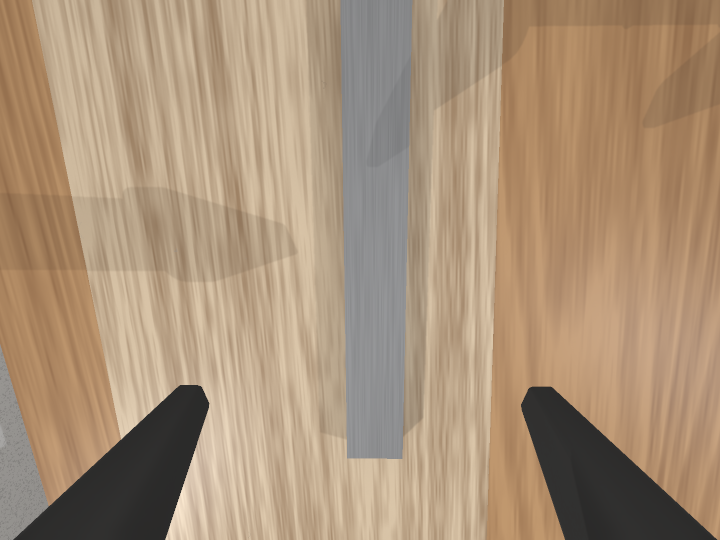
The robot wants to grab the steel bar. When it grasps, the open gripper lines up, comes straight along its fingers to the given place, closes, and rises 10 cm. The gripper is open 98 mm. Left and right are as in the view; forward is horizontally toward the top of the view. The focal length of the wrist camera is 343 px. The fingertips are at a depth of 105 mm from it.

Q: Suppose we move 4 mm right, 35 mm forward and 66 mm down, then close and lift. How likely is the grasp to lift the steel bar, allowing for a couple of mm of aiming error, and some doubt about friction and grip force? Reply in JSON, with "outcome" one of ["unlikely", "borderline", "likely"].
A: {"outcome": "borderline"}

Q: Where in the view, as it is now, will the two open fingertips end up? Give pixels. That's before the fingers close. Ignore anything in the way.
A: [269, 251] and [475, 251]

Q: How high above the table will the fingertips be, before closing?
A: 15 mm
